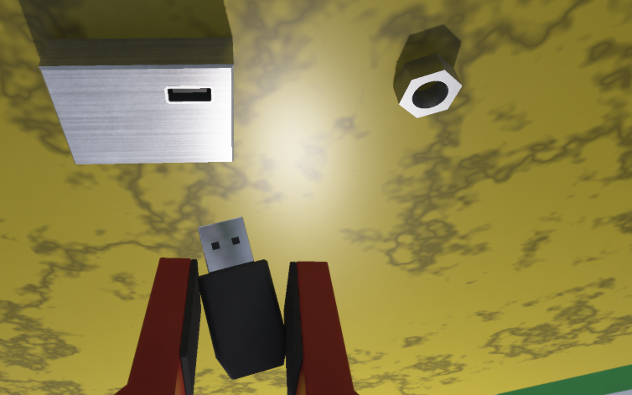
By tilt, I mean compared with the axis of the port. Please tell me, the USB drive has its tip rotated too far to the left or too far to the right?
Too far to the left.
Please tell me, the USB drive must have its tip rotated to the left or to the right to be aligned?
To the right.
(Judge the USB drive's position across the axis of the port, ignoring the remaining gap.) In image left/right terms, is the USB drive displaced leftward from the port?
No
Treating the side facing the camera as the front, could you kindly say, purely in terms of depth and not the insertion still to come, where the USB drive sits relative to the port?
Behind it
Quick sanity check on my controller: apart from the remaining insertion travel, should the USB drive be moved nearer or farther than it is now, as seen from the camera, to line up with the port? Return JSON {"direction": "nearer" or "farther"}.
{"direction": "nearer"}
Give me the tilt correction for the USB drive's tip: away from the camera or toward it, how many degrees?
Away from the camera, 29°
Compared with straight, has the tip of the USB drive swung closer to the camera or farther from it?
closer
